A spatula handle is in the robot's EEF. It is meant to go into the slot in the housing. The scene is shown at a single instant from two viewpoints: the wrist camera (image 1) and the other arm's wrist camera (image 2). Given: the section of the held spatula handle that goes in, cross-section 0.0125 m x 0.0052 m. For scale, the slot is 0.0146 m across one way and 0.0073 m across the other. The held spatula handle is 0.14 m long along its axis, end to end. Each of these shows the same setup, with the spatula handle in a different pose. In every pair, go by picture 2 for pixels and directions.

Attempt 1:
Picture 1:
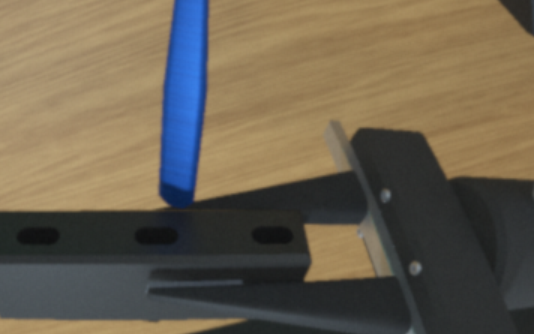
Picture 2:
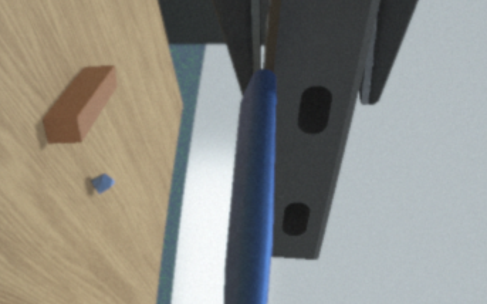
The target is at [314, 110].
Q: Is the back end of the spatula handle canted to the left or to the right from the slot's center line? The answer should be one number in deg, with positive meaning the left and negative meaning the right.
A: 0

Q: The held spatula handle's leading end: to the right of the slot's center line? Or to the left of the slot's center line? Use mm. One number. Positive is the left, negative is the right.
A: 12.8

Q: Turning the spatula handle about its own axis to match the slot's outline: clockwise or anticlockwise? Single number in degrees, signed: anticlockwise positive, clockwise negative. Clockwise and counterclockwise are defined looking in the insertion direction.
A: 18
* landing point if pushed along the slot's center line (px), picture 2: [258, 81]

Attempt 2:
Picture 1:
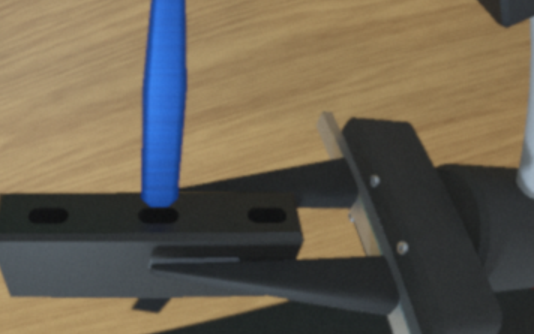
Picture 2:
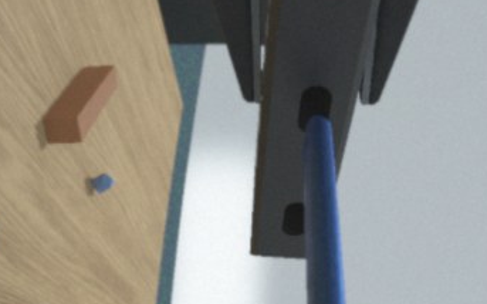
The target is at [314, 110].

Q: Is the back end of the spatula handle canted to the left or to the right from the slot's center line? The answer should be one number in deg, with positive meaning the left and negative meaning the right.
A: 0

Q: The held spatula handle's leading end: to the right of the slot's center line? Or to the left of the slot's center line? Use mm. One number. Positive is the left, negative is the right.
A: 0.0

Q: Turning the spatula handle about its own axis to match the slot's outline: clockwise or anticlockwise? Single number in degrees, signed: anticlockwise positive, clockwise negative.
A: 0
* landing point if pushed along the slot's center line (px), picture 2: [314, 110]

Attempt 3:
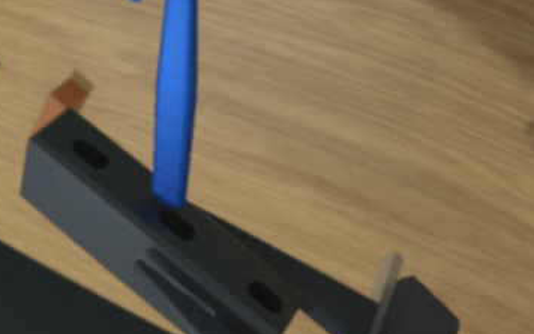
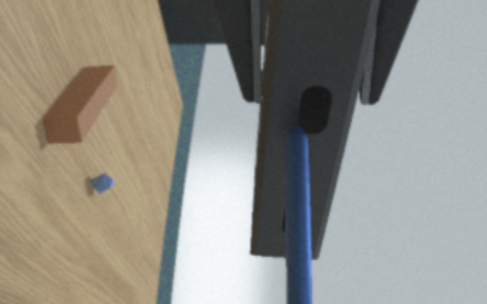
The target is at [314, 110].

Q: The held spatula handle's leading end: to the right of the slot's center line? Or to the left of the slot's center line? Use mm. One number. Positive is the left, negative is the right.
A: 4.8

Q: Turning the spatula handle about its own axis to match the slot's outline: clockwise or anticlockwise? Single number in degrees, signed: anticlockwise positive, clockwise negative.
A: -5
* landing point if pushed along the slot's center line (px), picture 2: [295, 132]

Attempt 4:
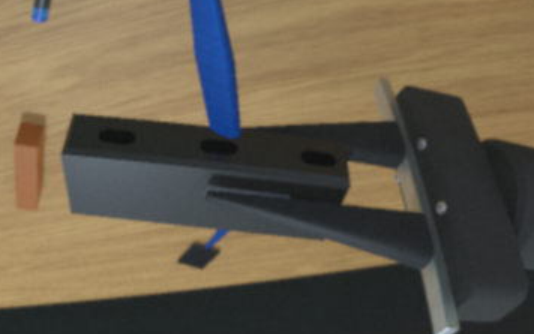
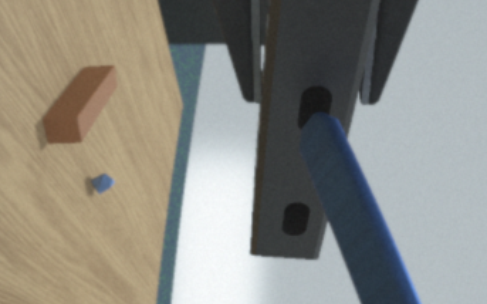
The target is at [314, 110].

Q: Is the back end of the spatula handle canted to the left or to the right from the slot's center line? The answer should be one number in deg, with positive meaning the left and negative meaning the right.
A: -16

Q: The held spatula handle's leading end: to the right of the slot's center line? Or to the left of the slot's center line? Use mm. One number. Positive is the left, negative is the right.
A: 0.6

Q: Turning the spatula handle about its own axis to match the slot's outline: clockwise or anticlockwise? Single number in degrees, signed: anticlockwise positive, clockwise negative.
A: 23
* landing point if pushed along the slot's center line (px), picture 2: [311, 104]
